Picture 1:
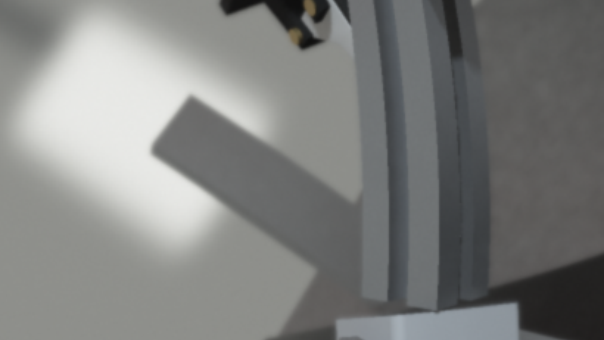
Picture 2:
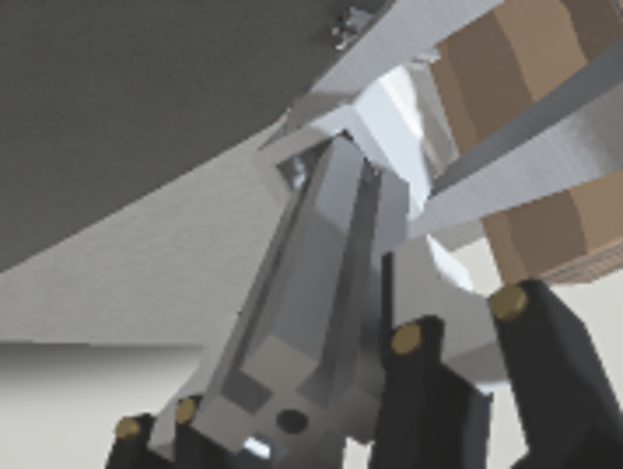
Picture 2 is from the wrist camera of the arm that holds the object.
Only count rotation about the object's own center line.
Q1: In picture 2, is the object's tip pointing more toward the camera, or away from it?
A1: away
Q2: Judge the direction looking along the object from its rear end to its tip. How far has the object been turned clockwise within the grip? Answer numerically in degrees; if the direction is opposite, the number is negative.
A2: -21.8
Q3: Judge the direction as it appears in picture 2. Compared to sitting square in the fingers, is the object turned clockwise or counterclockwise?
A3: counterclockwise
